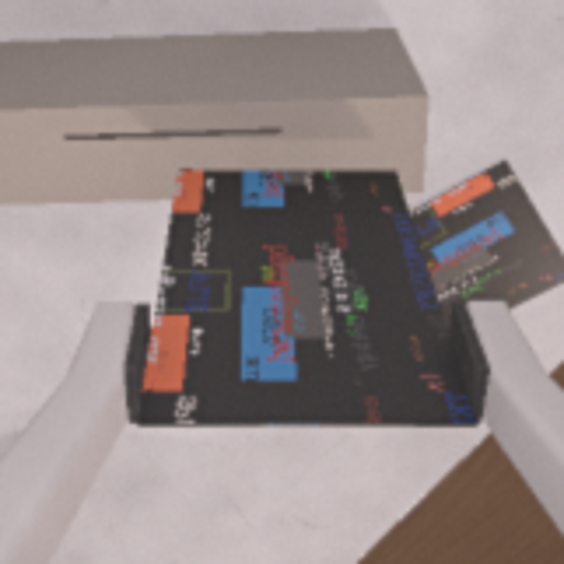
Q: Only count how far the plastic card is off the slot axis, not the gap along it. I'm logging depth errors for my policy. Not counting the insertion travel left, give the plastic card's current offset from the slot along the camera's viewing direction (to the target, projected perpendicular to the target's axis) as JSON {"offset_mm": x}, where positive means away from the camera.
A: {"offset_mm": 5.7}
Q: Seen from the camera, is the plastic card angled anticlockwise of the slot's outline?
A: No
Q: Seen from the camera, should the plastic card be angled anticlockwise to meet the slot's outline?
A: Yes
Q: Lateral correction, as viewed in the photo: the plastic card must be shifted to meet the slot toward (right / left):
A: Left
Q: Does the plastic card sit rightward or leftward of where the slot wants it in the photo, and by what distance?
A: Rightward, 28.8 mm
